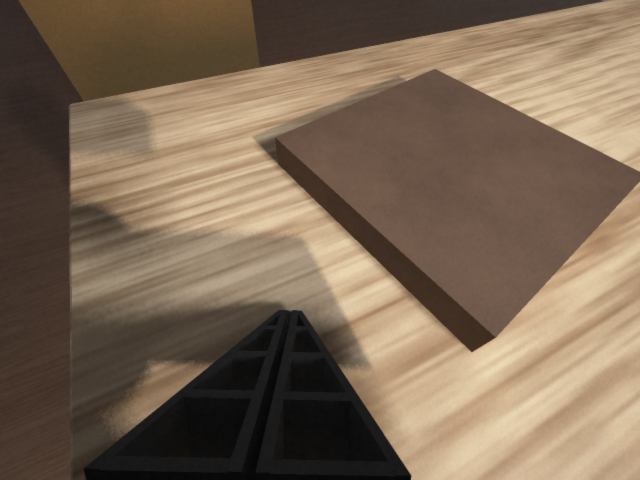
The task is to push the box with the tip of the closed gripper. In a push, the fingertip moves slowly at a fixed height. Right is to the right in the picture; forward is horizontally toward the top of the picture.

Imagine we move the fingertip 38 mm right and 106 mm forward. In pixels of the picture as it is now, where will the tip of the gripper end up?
(360, 151)

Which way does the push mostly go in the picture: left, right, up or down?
up

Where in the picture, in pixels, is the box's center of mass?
(448, 169)

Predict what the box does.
It slides, and turns clockwise by about 25° (seen from above).

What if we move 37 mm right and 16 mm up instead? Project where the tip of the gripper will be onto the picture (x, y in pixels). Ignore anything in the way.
(388, 300)

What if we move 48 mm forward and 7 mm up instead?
(295, 215)

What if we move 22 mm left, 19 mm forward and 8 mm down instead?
(246, 282)

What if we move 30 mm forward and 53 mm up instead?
(286, 168)
